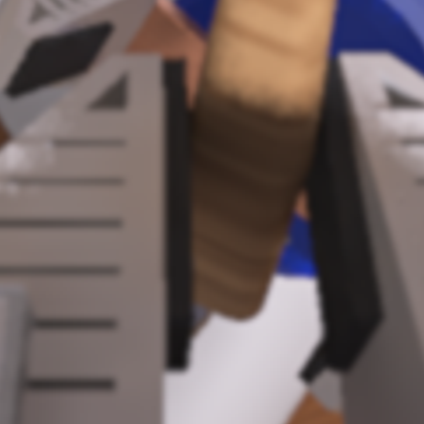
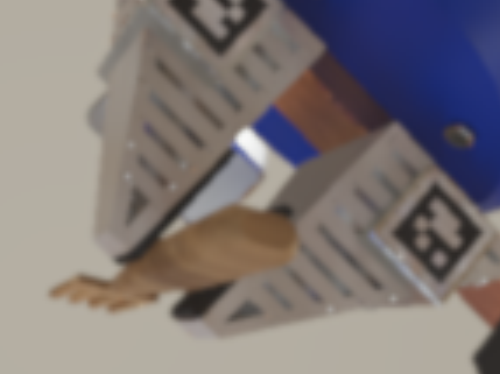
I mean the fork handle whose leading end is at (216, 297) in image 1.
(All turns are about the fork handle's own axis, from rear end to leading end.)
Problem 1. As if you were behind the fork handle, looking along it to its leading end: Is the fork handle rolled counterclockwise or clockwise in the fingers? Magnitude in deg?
Clockwise, 29 degrees
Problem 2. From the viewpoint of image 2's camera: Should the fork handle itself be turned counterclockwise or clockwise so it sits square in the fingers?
Clockwise
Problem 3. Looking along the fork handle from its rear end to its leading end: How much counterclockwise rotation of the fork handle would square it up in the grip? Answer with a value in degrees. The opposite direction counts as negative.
29
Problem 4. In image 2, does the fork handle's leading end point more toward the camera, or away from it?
Toward
